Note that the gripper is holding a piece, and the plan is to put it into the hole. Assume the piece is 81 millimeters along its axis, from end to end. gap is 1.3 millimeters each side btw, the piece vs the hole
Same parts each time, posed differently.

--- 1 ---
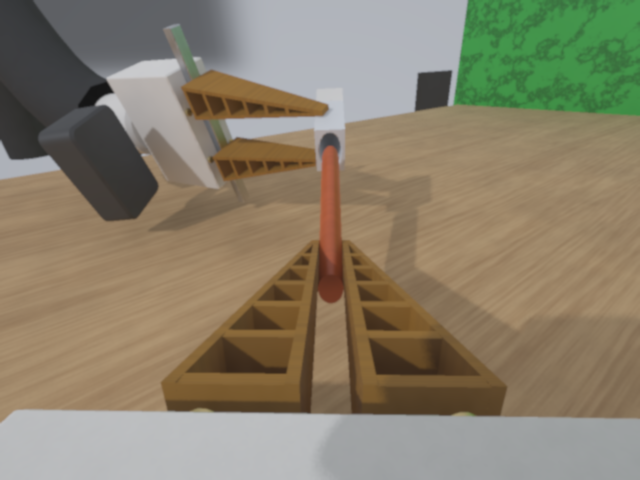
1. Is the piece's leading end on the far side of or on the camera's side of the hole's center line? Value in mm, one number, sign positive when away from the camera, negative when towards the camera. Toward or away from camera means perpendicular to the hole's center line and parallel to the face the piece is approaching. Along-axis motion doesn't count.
2
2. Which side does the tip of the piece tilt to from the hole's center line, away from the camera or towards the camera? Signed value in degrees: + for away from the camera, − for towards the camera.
0
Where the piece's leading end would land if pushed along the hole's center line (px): (330, 154)

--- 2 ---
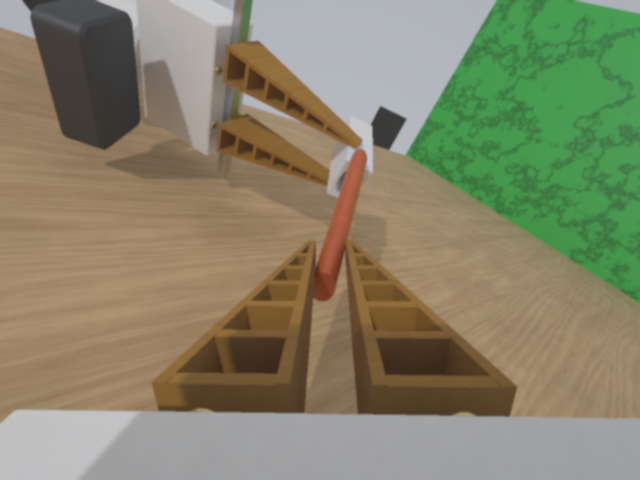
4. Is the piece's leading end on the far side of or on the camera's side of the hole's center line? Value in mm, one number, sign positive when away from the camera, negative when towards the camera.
-14
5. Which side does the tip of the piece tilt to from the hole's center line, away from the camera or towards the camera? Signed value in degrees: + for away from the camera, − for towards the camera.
0
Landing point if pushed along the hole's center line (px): (357, 162)

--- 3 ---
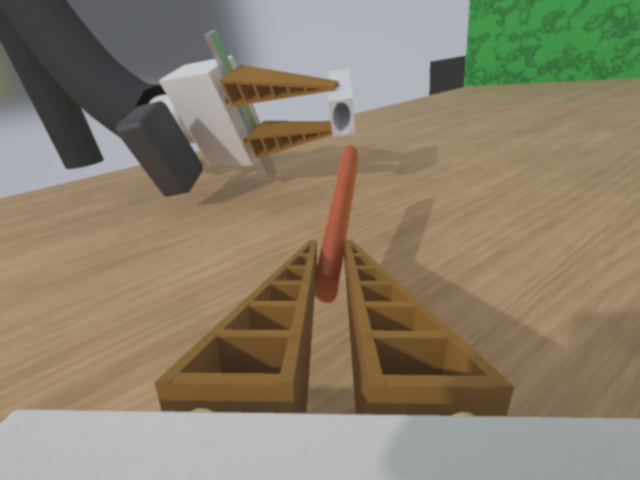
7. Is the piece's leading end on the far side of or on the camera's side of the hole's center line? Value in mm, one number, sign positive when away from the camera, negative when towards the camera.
-7
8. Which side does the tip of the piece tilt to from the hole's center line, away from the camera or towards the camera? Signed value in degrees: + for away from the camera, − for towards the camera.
0
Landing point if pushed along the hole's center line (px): (346, 108)

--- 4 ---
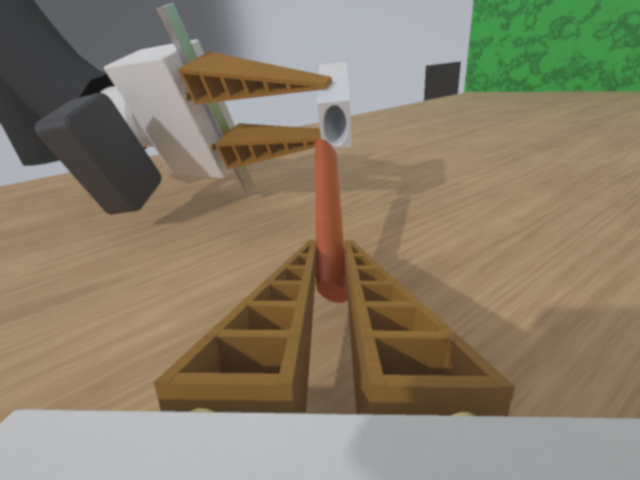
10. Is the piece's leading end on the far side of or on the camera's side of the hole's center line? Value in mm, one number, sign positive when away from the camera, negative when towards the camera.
11
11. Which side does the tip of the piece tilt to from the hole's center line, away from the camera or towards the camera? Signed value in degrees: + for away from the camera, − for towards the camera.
-5
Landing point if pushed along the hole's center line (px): (326, 145)

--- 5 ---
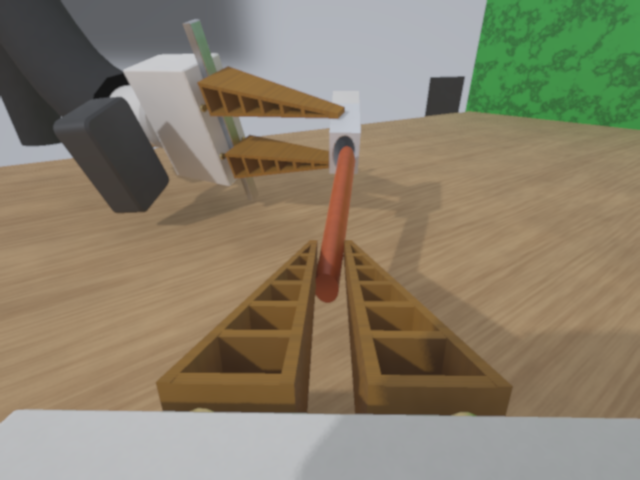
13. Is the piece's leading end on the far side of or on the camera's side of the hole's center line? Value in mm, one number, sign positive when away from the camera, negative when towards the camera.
2
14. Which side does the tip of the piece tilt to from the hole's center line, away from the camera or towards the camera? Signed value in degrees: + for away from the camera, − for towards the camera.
0
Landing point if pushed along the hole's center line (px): (346, 157)

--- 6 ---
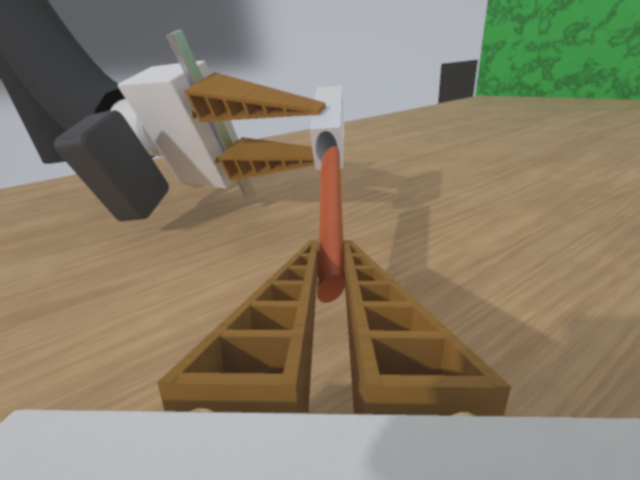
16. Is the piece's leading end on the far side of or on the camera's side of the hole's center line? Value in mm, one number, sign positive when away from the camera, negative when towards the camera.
2
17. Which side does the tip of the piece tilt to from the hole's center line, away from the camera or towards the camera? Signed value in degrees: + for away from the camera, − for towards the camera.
1
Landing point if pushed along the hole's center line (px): (331, 153)

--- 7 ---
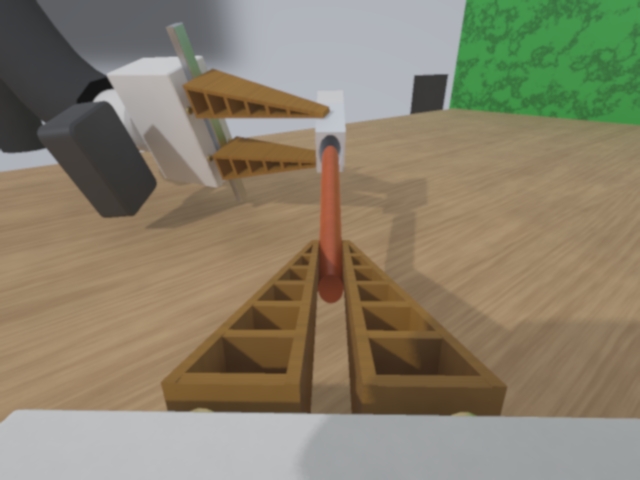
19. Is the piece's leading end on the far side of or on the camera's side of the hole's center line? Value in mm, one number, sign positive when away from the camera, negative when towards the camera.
0
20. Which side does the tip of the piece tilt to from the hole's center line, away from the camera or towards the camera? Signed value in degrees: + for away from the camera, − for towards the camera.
0
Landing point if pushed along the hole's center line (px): (330, 153)

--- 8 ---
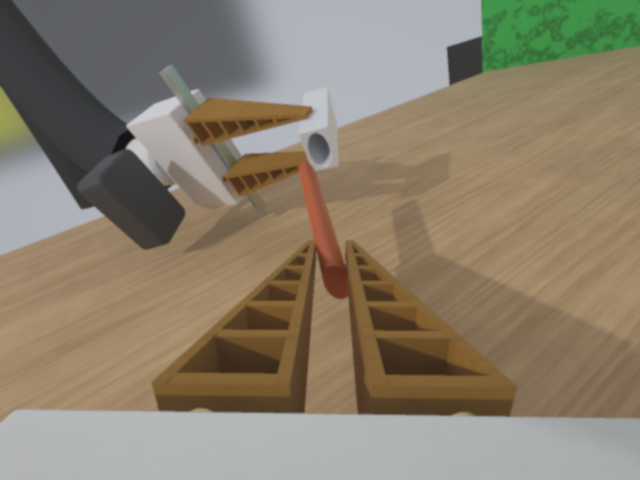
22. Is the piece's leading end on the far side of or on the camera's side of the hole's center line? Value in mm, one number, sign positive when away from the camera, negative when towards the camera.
8
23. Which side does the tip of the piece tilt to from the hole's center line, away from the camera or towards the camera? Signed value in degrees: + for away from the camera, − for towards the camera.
9
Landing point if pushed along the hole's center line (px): (309, 162)
